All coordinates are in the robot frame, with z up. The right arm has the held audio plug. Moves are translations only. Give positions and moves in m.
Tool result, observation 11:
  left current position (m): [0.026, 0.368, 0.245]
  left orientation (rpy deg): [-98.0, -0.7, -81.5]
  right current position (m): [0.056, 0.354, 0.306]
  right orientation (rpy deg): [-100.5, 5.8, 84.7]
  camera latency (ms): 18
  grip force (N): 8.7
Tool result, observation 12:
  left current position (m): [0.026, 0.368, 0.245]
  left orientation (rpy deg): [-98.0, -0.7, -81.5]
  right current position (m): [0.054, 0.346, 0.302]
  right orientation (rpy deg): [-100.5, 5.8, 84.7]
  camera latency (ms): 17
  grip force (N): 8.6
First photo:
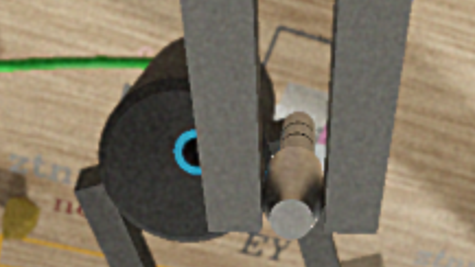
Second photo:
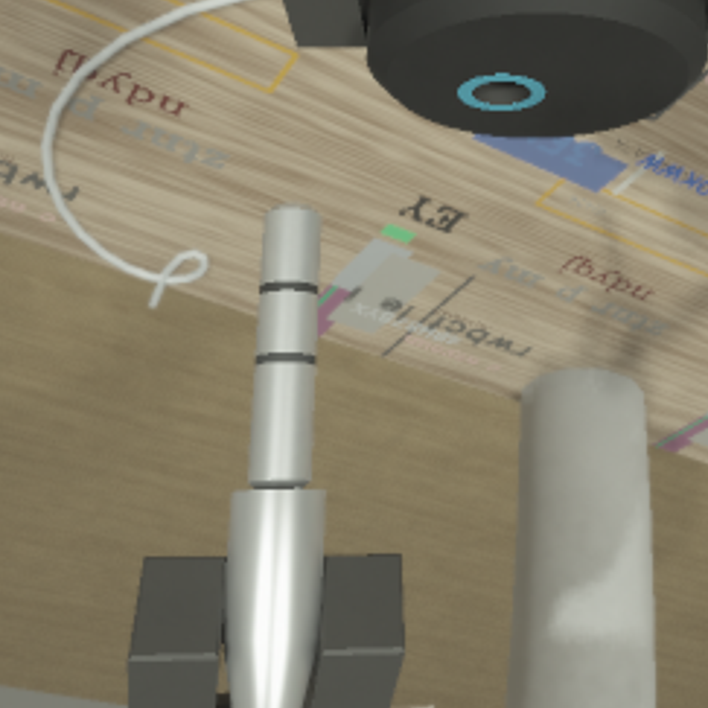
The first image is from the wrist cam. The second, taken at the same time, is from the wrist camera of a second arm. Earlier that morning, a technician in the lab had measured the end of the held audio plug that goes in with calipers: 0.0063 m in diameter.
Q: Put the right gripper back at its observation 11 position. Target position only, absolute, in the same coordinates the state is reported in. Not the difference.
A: [0.056, 0.354, 0.306]

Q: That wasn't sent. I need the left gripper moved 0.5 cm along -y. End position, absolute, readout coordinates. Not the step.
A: [0.026, 0.363, 0.245]
